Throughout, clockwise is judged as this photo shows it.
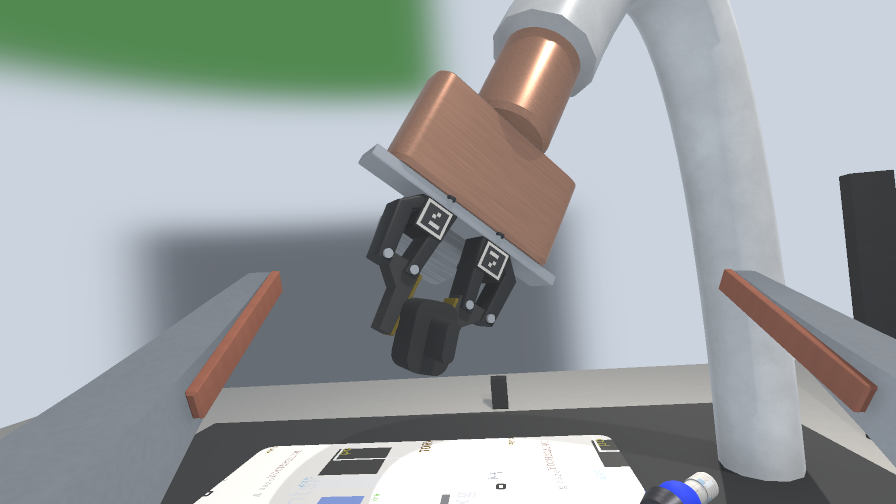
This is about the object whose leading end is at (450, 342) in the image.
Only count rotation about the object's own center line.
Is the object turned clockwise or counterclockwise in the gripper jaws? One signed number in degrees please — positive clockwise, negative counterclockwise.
-17
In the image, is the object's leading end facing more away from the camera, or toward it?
toward
